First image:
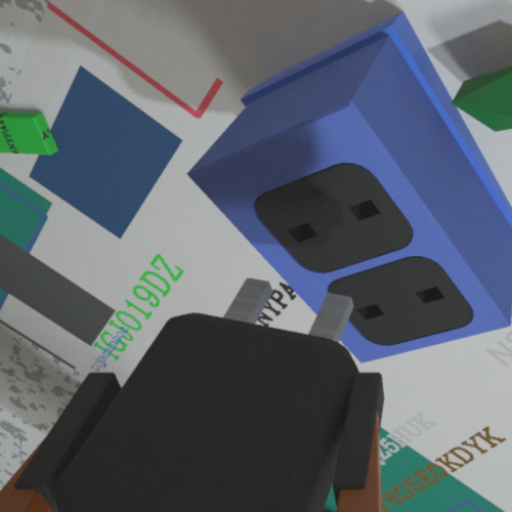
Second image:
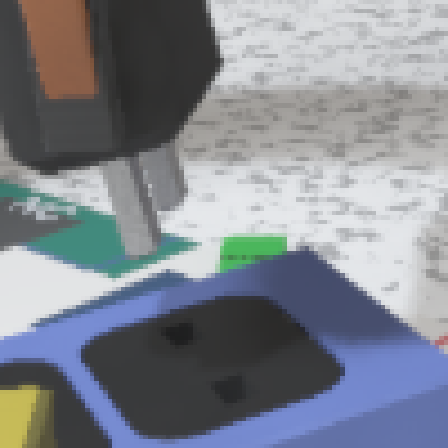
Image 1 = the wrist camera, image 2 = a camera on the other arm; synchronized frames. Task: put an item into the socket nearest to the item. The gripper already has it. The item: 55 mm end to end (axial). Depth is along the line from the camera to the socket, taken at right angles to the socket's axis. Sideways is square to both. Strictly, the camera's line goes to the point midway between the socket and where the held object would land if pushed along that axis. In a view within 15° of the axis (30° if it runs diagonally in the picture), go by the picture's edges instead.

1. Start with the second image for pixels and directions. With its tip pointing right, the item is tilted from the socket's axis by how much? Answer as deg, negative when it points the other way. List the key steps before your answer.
Tip at (161, 226)
20 mm back along its center line: (121, 96)
If it were straight, that would be at (137, 97)
The difference has a component of 15.5 px left
At about 7.1 px/mm, that's 15.5 / 7.1 = 2.2 mm
Its back end leans asin(2.2 / 20) = 6° that way, so its tip points right
Final answer: 6

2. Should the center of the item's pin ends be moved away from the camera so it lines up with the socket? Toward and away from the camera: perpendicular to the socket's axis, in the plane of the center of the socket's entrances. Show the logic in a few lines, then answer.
The second image: tip at (161, 226), socket at (207, 360)
The first image: tip at (300, 290), socket at (332, 221)
Let g be the gap along the axis, d the offset away from the second image's camera, and s the offset to the right in the second image
s ≈ -3.2 mm
In the second image it looks 20.4 mm out along the axis: 0.89 g + 0.45 d = 20.4
In the first image it looks 0.0 mm across the axis (right is positive): -0.78 d - 0.62 s = 0.0
Solving: g = 21.6 mm, d = 2.5 mm
Final answer: No

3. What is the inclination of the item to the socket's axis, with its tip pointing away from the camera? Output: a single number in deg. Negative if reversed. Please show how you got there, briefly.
If it were straight, the item would be seen about 68° from end-on
It's seen about 75° from end-on
Its back end leans 75 - 68 = 7° away from the camera, so its tip points toward the camera
Final answer: -7

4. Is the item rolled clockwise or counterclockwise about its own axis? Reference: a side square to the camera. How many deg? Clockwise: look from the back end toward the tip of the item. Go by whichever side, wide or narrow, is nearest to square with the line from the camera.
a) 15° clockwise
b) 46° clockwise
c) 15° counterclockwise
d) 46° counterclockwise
a

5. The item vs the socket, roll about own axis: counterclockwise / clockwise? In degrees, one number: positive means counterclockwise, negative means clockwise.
-28

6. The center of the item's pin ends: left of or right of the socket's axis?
Left

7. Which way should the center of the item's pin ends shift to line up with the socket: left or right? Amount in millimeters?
3.2 mm right
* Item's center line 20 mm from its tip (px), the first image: (262, 365)
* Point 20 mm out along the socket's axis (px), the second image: (186, 239)
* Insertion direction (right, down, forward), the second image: [0.13, 0.90, 0.41]
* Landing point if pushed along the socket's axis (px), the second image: (185, 356)
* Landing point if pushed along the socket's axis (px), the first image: (328, 231)
